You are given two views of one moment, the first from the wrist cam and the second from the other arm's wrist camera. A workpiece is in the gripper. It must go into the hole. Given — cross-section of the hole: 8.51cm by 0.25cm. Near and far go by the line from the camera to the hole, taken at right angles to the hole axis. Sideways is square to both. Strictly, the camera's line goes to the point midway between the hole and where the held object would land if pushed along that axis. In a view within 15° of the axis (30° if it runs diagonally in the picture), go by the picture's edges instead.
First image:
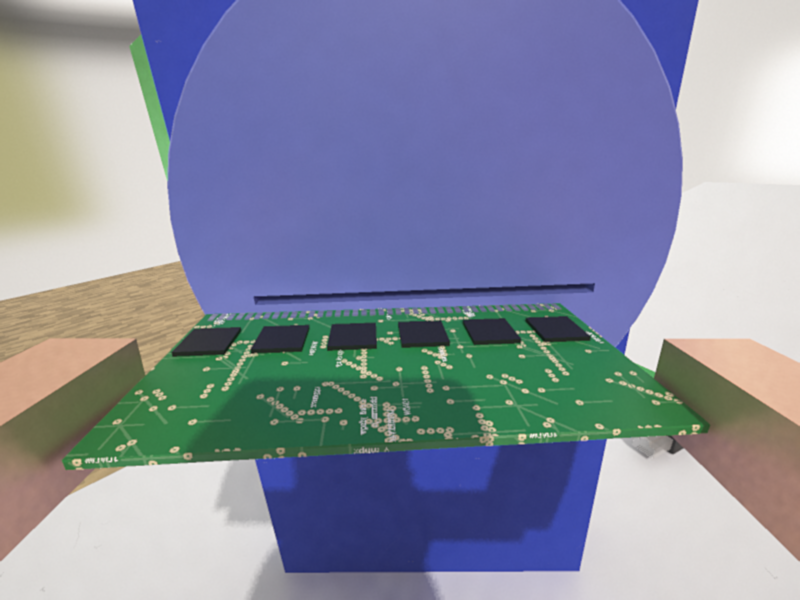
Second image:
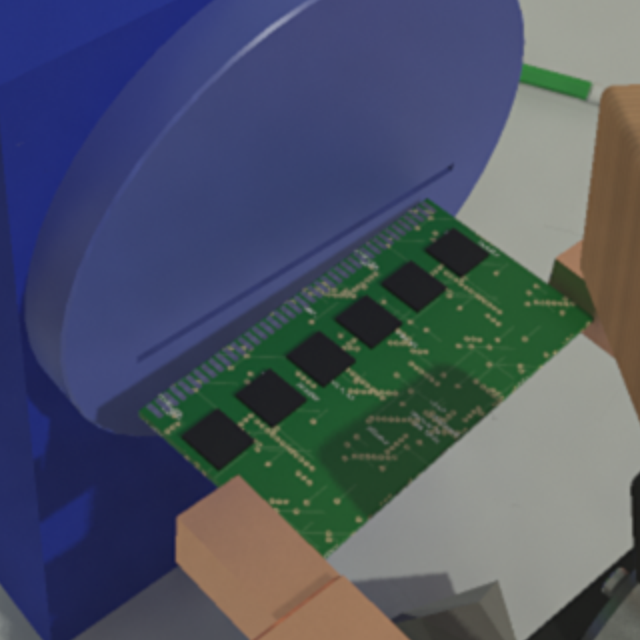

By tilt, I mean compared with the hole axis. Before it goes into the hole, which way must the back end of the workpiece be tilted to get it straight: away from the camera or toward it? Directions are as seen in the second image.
The back end must be tilted 2° toward the camera.

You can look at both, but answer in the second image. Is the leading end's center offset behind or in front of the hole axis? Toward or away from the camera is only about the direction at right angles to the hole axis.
in front

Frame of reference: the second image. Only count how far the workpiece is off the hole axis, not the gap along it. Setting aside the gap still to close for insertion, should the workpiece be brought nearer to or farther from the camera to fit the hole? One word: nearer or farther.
farther

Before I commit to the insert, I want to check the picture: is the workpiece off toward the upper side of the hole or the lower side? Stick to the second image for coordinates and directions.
It's off toward the lower side in the picture.

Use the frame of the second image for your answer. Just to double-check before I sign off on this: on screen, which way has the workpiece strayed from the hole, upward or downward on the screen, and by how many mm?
Downward, 8 mm

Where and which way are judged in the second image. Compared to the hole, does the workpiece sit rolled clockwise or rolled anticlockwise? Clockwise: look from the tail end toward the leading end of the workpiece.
clockwise

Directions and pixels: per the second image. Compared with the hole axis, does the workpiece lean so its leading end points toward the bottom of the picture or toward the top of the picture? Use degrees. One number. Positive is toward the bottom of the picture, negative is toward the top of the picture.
+6
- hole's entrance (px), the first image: (420, 294)
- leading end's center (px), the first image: (388, 311)
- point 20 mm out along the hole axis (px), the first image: (423, 331)
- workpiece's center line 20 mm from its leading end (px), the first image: (394, 352)
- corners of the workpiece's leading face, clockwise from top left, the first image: (215, 313), (551, 302), (550, 308), (216, 319)
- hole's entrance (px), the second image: (304, 257)
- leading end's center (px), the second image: (292, 298)
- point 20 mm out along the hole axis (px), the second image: (370, 320)
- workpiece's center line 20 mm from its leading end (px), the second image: (366, 357)
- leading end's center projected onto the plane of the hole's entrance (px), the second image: (274, 280)
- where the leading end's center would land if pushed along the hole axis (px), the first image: (390, 301)

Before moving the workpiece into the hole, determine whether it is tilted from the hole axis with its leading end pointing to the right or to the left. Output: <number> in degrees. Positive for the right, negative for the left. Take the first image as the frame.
-6

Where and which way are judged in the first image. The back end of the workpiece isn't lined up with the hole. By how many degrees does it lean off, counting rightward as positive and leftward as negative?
+6°

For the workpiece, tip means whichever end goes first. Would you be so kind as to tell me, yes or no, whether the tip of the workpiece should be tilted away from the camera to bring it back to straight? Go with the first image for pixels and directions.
No
